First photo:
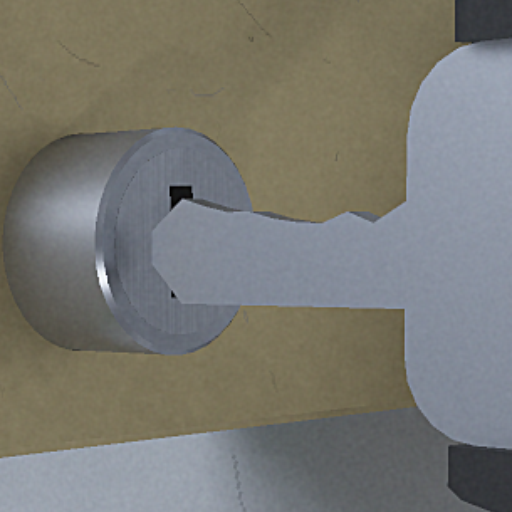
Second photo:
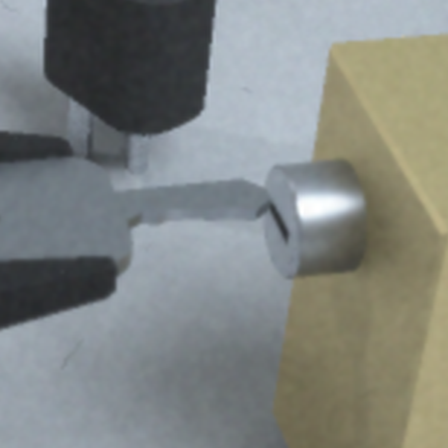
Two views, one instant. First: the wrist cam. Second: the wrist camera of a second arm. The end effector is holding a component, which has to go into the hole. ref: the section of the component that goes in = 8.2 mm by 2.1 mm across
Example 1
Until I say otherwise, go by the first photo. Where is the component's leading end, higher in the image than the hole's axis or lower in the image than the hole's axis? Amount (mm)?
lower, 0.4 mm

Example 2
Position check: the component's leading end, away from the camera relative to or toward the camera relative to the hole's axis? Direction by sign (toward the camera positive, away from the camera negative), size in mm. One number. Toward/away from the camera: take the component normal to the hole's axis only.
+4.4

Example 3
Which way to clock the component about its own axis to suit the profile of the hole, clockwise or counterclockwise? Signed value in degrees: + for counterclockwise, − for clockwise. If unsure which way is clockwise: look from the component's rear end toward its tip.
+1.6

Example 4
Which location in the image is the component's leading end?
(162, 247)

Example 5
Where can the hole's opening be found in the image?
(181, 241)

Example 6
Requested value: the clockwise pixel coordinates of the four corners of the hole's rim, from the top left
(169, 185), (192, 185), (193, 296), (170, 298)

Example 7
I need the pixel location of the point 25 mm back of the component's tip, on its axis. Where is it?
(445, 245)

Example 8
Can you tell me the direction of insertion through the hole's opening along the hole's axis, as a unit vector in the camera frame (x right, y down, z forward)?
[-0.58, -0.05, 0.81]

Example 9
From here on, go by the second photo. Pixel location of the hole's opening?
(279, 222)

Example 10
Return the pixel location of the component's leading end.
(268, 199)

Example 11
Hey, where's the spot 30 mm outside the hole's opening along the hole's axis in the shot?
(88, 241)

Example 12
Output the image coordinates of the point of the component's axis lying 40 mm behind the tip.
(7, 225)

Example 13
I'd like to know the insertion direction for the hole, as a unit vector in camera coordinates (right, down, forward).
[0.96, -0.11, 0.26]

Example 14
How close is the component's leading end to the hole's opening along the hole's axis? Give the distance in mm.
2.3 mm

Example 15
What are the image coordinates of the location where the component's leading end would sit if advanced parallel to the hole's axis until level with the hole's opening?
(282, 197)

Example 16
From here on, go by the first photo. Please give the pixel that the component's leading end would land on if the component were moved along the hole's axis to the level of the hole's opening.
(140, 247)

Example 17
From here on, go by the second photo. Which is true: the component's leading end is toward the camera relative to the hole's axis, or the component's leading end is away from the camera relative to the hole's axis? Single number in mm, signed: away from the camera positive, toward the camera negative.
-2.5

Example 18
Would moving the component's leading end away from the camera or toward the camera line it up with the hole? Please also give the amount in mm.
away, 2.5 mm
